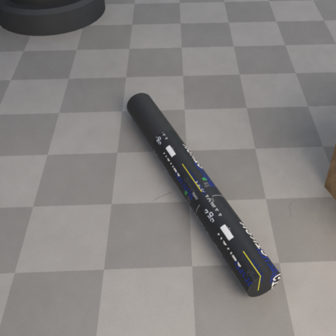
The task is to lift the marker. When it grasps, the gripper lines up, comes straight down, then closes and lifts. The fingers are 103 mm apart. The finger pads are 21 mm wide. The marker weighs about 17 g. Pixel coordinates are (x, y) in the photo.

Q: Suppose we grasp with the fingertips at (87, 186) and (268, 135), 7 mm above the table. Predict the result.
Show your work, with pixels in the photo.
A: Way in: clear.
The fingers overlap it by 9 mm from their tips.
Width at the pads: 16 mm
Once gripped, the pads press on it head-on.
Weight: about 17 g
Center of mass: (189, 176), 14 mm horizontally from the middle of where it's gripped
The pads can hold that.
Answer: It's held firmly, and lifts cleanly.
